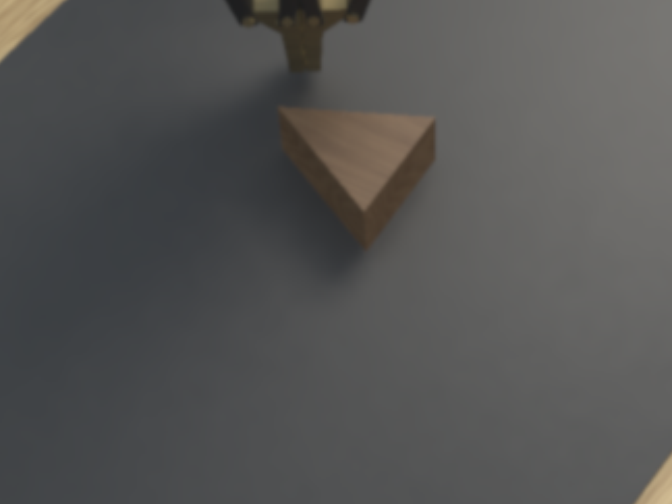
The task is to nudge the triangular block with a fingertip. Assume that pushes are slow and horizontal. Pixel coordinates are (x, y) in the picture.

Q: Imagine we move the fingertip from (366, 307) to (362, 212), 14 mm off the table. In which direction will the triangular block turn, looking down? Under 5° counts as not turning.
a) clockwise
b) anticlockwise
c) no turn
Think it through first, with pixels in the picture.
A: In the picture, it goes mostly up.
The center of mass is at (360, 165).
The push's line passes through the center of mass.
Pushing up, through the center of mass, slides it with almost no turn.
Answer: c
